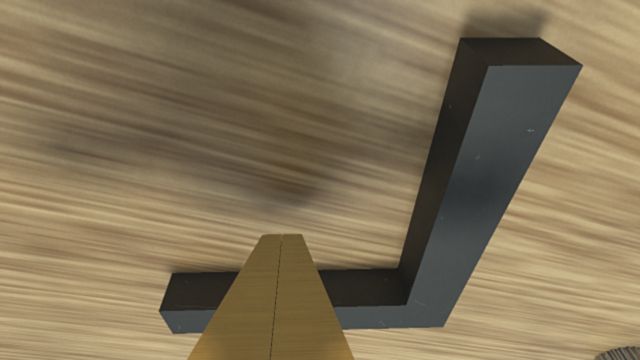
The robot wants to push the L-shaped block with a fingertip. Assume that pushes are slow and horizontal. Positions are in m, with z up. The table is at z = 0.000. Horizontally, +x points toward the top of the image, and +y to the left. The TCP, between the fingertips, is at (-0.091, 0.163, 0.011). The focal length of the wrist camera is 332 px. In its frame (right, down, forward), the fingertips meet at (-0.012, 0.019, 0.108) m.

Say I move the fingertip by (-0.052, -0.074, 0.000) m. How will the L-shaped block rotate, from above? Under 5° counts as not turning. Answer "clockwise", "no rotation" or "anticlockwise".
no rotation

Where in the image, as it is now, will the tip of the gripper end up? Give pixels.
(463, 310)

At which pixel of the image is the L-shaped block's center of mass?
(365, 263)

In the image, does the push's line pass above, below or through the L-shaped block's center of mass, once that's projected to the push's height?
Through it

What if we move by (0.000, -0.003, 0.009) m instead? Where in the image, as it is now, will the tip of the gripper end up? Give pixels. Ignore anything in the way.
(291, 260)

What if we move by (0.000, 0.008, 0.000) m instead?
(259, 238)

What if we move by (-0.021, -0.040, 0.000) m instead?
(395, 272)
